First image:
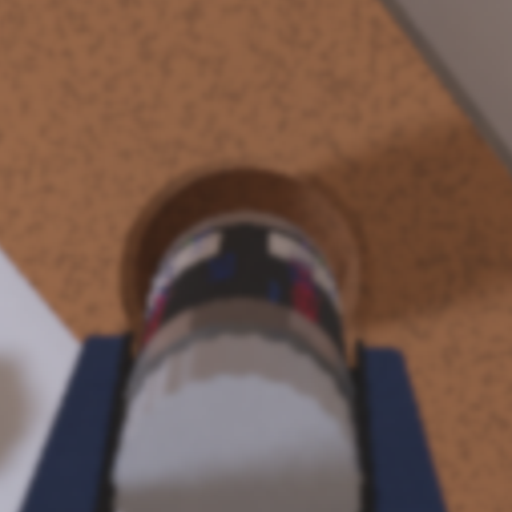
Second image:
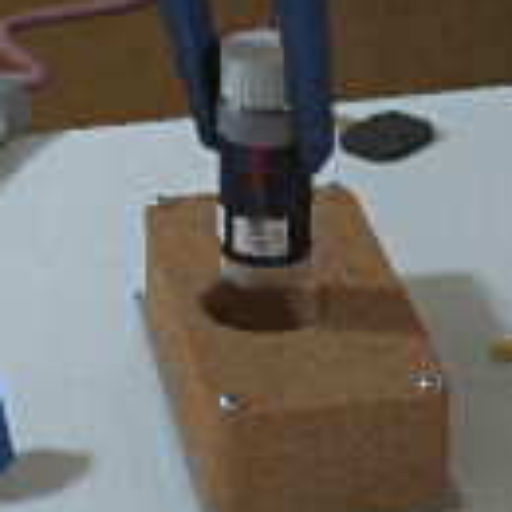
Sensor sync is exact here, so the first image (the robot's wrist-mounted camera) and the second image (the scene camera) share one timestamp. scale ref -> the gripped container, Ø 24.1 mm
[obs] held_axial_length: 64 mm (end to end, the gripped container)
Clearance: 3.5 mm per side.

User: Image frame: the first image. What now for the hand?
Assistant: It's lined up and straight, so guide it straight in.
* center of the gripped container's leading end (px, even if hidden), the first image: (246, 297)
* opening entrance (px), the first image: (246, 281)
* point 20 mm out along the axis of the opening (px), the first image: (245, 325)
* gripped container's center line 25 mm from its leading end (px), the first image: (243, 357)
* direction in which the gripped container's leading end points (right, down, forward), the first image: [-0.01, -0.22, 0.98]
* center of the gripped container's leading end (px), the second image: (266, 274)
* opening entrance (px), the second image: (266, 301)
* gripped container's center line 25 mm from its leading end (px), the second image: (265, 186)
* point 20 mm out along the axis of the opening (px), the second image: (265, 232)
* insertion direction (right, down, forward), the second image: [0.02, 0.94, 0.33]
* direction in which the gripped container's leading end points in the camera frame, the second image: [0.02, 0.94, 0.33]
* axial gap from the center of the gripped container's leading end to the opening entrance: 7.9 mm
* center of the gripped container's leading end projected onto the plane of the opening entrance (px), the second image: (266, 301)
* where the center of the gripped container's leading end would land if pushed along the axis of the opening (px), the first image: (246, 281)

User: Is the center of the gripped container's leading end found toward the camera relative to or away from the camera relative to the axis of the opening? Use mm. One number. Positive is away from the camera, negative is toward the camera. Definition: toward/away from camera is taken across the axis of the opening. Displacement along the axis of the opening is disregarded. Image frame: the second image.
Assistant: 0.1
